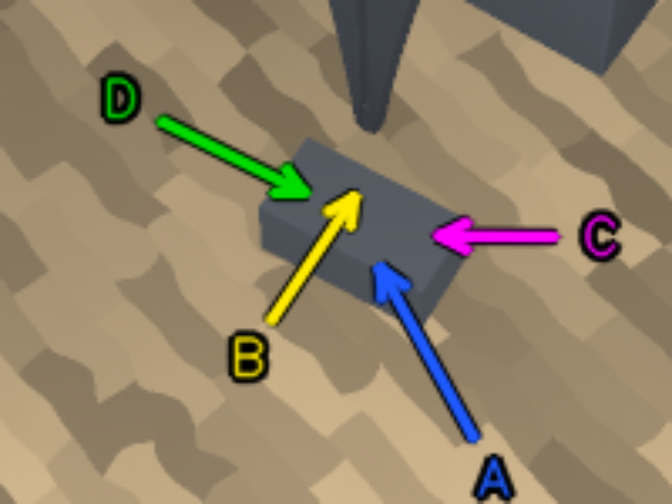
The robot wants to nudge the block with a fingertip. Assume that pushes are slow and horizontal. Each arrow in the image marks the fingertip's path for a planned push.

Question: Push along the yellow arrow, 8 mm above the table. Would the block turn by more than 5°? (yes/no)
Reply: yes
